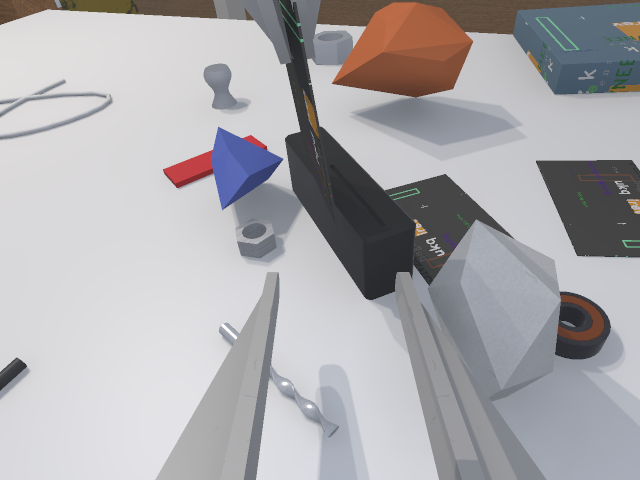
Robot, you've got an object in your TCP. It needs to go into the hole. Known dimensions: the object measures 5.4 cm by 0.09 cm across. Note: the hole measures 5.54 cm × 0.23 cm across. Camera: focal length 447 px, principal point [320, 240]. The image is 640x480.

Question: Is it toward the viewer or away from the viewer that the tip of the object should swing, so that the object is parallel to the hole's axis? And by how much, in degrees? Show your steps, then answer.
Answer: Tip at [321, 191]
50 mm back along its center line: [299, 86]
If it were straight, that would be at [310, 83]
The difference has a component of 1.7 px toward the viewer
At about 1.02 px/mm, that's 1.7 / 1.02 = 1.7 mm
Its tail end leans asin(1.7 / 50) = 2° that way, so its tip points away from the viewer
Answer: 2° toward
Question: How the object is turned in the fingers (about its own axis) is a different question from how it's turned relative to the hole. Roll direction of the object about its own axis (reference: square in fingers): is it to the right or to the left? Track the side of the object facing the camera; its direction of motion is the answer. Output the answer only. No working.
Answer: right
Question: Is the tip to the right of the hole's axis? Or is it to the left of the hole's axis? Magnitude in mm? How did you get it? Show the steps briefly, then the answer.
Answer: Tip at [321, 191], hole at [355, 192]
Gap along the axis ≈ 3.6 mm
Pushed straight in, it lands at [322, 198]
Its miss has a component of 33.2 px to the left
Scale that way ≈ 2.18 px/mm
Offset = 33.2 / 2.18 = 15.2 mm
Answer: 15.2 mm left
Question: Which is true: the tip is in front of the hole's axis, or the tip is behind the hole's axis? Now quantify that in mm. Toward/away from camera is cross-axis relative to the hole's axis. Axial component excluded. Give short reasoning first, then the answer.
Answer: Tip at [321, 191], hole at [355, 192]
Gap along the axis ≈ 3.6 mm
Pushed straight in, it lands at [322, 198]
Its miss has a component of 3.3 px toward the viewer
Scale that way ≈ 1.26 px/mm
Offset = 3.3 / 1.26 = 2.6 mm
Answer: 2.6 mm in front
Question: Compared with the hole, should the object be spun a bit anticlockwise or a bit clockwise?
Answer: anticlockwise
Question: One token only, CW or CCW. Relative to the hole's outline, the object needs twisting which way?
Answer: CCW
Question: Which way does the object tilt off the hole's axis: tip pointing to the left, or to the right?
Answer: right
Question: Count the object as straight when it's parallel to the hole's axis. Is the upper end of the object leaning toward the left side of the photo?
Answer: Yes
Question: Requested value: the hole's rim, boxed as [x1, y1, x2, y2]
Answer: [329, 164, 386, 226]
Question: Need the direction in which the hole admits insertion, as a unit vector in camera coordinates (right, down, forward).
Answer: [0.09, 0.76, 0.65]
